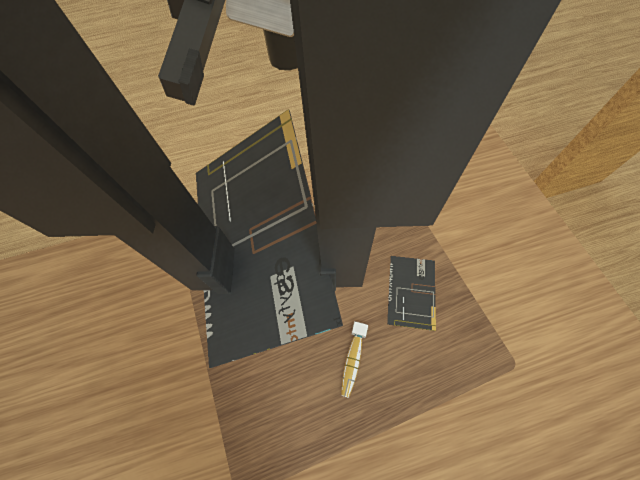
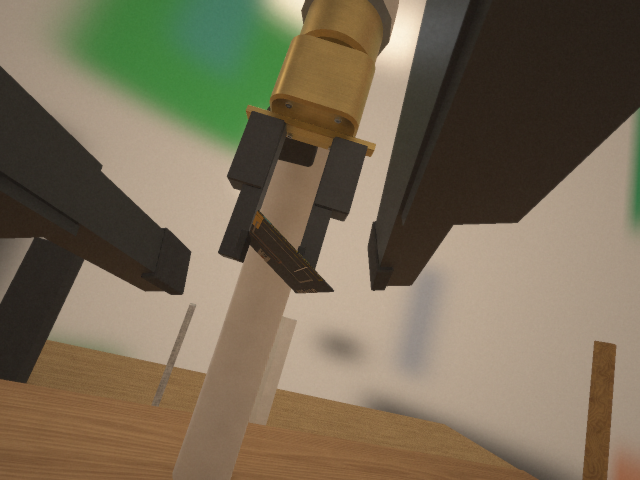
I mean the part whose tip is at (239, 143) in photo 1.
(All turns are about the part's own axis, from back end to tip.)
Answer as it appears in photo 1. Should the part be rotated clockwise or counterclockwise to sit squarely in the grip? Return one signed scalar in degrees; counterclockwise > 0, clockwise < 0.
-28
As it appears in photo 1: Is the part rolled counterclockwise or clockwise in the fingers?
Counterclockwise
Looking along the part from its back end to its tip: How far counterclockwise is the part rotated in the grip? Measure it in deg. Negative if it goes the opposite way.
28
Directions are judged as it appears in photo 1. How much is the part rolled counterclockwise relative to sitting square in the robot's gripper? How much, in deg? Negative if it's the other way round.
28
